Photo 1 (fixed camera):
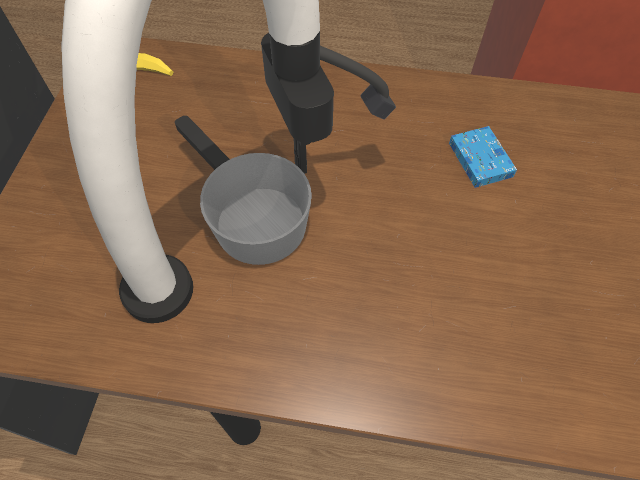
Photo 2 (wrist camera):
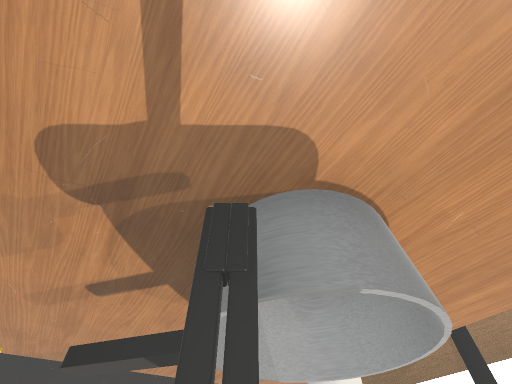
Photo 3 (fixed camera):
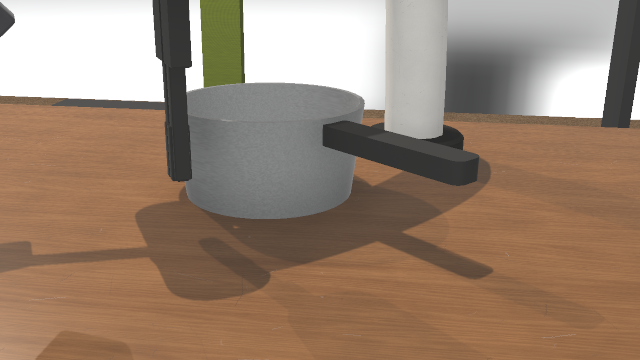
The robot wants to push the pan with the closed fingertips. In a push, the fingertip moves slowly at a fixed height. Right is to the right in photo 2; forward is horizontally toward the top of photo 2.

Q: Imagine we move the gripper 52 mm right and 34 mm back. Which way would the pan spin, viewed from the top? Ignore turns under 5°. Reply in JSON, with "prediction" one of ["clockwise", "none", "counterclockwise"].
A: {"prediction": "clockwise"}

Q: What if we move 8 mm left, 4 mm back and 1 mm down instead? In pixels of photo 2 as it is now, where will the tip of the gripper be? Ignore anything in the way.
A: [217, 215]

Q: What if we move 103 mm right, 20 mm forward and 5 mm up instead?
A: [472, 185]

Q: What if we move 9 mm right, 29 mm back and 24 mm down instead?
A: [250, 216]

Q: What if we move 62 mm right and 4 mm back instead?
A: [358, 216]
